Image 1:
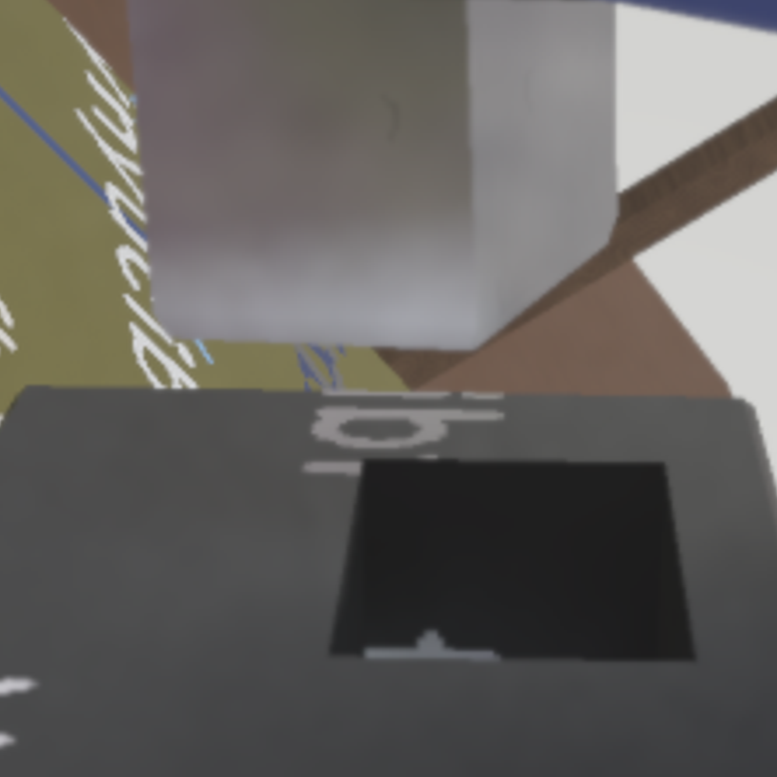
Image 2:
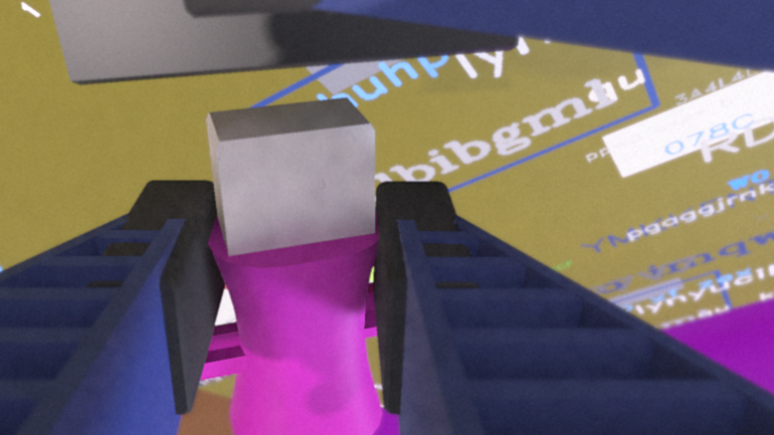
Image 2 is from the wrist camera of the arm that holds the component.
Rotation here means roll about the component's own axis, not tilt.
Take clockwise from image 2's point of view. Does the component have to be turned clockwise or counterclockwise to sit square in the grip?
clockwise
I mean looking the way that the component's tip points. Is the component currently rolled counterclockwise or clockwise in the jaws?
clockwise
